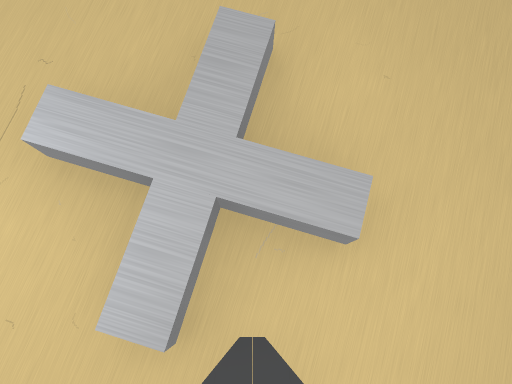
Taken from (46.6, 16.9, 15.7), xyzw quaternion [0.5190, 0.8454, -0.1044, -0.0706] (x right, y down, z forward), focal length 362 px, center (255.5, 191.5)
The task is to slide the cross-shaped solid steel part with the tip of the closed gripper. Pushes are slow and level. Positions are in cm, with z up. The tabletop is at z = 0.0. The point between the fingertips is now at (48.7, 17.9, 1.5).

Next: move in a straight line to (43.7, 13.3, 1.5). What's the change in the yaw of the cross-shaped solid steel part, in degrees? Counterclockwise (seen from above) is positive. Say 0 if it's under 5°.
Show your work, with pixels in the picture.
The push goes from (252, 352) to (205, 179).
In the picture, it goes mostly up.
The center of mass is at (199, 165). Projected to the push's height, it's at (197, 161).
The push's line passes through the center of mass.
Pushing up, through the center of mass, slides it with almost no turn.
Answer: 0
